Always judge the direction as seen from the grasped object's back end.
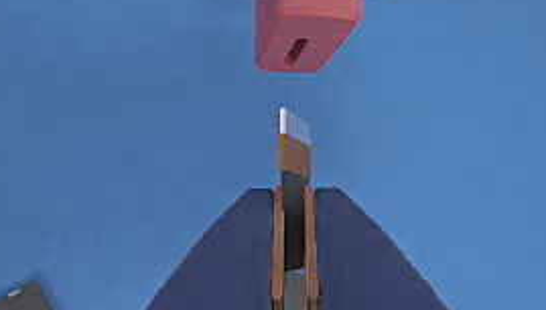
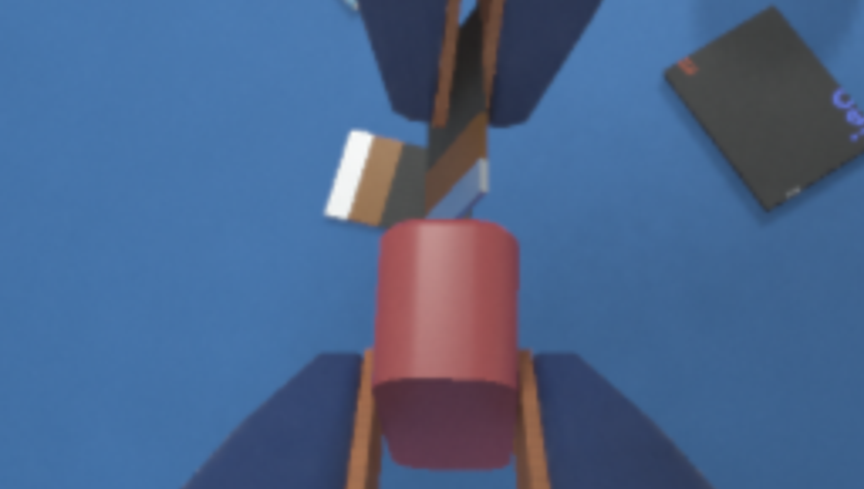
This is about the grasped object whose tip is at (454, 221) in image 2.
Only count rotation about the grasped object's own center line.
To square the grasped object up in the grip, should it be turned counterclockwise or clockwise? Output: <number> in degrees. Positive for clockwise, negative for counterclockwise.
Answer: 15.0

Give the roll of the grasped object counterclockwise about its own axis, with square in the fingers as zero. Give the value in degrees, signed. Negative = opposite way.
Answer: 15.0
